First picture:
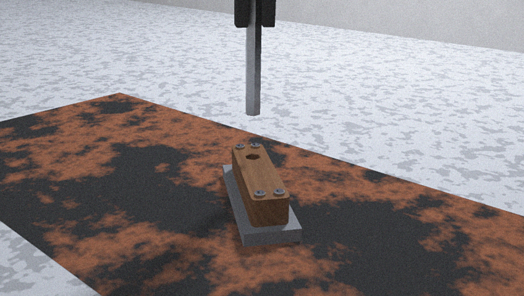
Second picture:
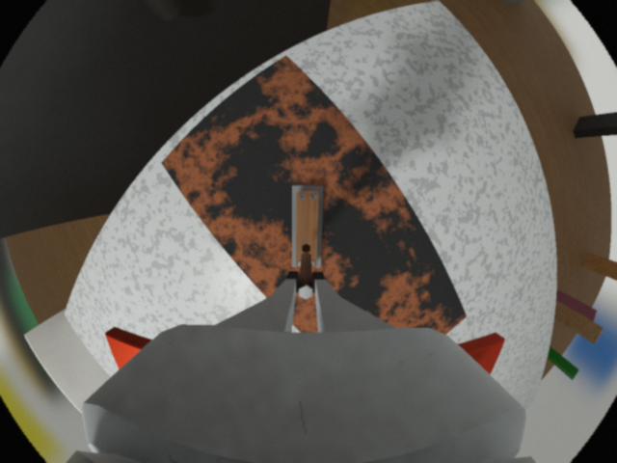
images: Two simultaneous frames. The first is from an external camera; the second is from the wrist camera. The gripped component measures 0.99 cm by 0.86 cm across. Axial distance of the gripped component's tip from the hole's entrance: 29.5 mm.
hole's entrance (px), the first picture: [252, 156]
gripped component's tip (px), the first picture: [252, 114]
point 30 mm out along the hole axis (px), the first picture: [252, 113]
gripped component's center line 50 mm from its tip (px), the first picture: [253, 34]
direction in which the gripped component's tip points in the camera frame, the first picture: [-0.02, 0.92, 0.38]
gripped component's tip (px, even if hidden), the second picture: [306, 256]
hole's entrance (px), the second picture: [306, 248]
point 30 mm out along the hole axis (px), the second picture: [306, 256]
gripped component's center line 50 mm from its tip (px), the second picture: [305, 277]
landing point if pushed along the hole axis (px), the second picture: [306, 248]
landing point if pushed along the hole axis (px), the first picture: [252, 156]
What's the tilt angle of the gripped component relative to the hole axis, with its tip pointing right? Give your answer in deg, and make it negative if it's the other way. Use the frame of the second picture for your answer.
0
